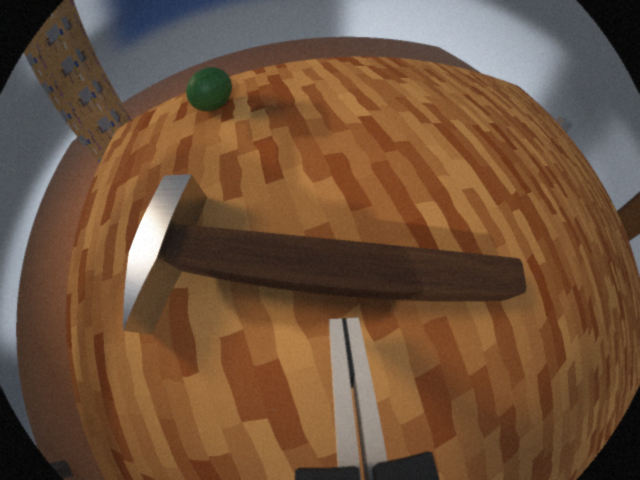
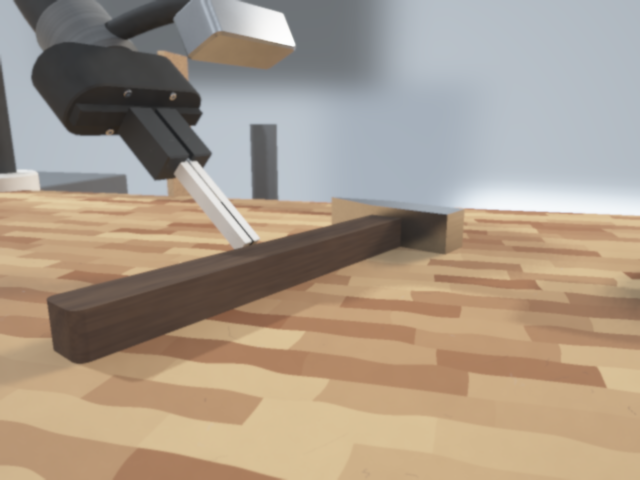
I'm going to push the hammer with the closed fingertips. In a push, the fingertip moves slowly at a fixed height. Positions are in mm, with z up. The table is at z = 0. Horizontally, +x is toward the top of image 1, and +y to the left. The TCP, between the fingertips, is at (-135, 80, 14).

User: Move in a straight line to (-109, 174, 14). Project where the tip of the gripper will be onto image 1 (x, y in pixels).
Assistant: (175, 267)

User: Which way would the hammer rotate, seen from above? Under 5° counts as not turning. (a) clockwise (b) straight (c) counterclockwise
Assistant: b
